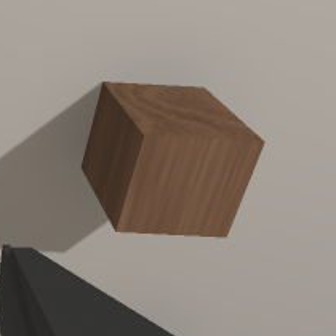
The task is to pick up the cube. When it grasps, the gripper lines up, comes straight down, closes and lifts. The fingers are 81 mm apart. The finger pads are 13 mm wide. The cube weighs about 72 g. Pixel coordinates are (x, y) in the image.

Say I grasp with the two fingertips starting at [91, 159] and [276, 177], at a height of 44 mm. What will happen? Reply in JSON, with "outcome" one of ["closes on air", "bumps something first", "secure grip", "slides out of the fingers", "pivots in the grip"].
{"outcome": "secure grip"}
